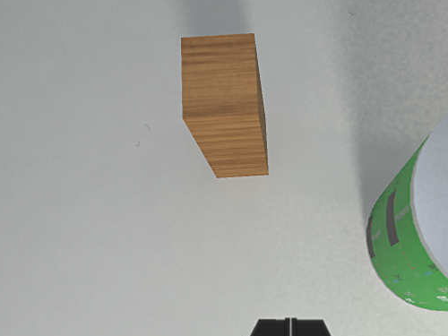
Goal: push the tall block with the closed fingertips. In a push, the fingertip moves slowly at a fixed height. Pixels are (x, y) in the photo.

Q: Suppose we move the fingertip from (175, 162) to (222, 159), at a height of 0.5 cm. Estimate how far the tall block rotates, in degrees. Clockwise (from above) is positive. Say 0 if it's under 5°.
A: -28
